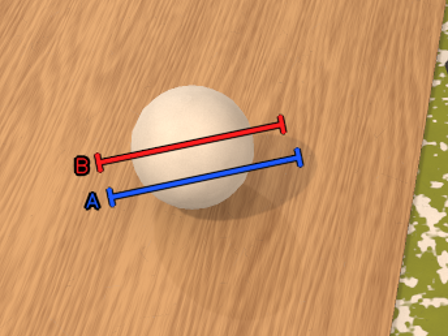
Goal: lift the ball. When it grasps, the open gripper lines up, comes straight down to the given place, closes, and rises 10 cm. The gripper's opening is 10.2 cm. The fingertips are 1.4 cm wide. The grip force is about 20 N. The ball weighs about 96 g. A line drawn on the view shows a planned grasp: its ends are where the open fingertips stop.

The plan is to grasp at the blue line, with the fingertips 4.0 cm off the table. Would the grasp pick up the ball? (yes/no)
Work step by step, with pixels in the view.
Open fingertips: (110, 197) and (298, 157)
Way in: clear.
The fingers overlap it by 1.4 cm from their tips.
They only catch its edge, so the first finger pushes it aside.
Answer: no
